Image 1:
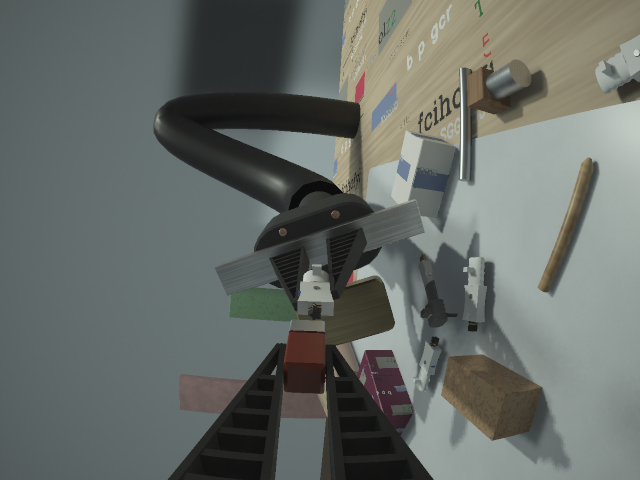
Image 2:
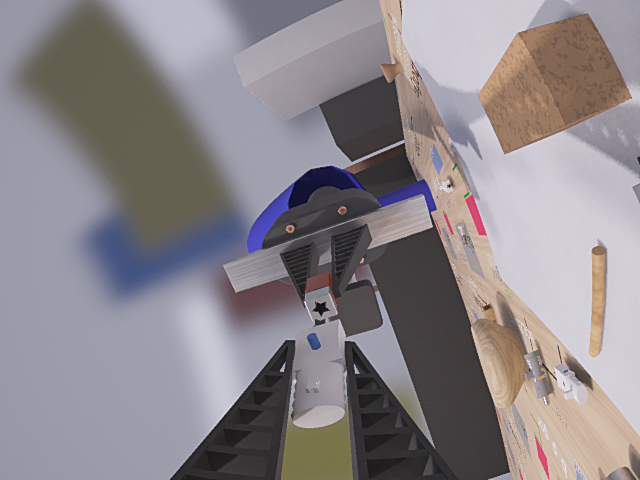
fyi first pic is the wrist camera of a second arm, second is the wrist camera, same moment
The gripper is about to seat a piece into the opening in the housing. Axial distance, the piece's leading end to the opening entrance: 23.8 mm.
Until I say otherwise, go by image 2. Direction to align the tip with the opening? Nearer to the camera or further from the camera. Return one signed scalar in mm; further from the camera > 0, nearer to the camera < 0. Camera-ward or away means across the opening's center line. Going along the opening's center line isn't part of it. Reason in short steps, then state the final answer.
Tip at (320, 324), opening at (321, 308)
Gap along the axis ≈ 23.8 mm
Pushed straight in, it lands at (321, 293)
Its miss has a component of 14.5 px nearer to the camera
Scale that way ≈ 2.31 px/mm
Offset = 14.5 / 2.31 = 6.3 mm
Answer: 6.3

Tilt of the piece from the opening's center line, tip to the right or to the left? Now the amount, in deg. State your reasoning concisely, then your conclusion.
Tip at (320, 324)
30 mm back along its center line: (319, 383)
If it were straight, that would be at (319, 383)
The difference has a component of 0.1 px to the right
At about 4.06 px/mm, that's 0.1 / 4.06 = 0.0 mm
Its back end leans asin(0.0 / 30) = 0° that way
Answer: 0°
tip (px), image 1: (315, 315)
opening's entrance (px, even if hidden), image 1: (307, 333)
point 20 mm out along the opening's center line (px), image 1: (309, 305)
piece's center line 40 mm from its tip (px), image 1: (316, 277)
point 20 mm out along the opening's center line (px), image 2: (320, 334)
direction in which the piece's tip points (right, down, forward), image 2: [0.01, -0.28, 0.96]
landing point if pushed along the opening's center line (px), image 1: (314, 349)
